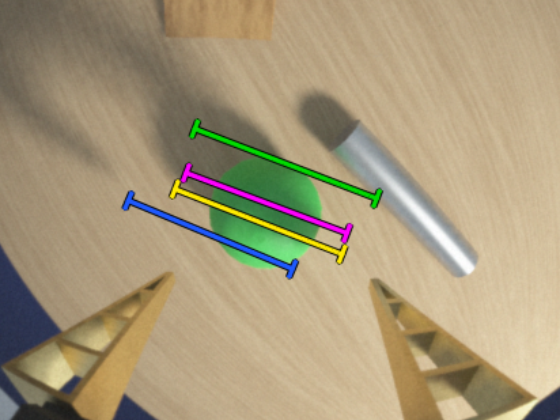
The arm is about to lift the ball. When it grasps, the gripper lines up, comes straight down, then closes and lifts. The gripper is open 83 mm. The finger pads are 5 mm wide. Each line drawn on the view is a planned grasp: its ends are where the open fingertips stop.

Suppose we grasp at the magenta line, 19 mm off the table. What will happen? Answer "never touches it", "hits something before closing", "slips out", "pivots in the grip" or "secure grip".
secure grip
